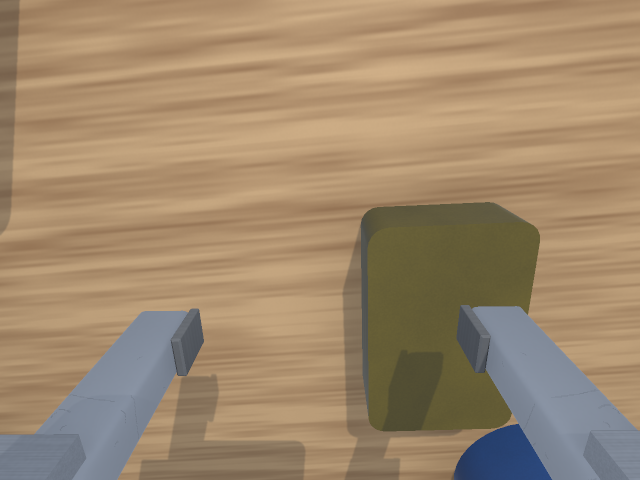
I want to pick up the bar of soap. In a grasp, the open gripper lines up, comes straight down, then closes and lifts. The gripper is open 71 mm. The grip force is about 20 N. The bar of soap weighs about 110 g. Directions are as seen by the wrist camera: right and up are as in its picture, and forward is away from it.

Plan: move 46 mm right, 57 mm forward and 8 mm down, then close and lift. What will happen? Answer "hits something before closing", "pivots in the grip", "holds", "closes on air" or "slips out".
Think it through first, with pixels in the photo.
Open fingertips: (349, 314) and (514, 312)
Their height above the table: 5 mm
Way in: clear.
The fingers overlap it by 21 mm from their tips.
Width at the pads: 57 mm
Once gripped, the pads press on it head-on.
Weight: about 110 g
Center of mass: (436, 319), 2 mm horizontally from the middle of where it's gripped
The pads can hold that.
Answer: holds
